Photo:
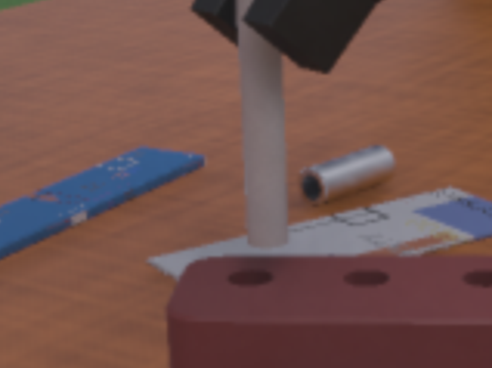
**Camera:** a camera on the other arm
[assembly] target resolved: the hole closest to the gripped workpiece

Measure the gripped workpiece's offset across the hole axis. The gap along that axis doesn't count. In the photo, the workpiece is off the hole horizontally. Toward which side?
The right side
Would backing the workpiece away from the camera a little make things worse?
Yes
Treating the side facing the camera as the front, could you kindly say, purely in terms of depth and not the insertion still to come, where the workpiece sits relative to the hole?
Behind it
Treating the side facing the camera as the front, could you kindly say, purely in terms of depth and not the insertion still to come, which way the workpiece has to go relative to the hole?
Toward the front
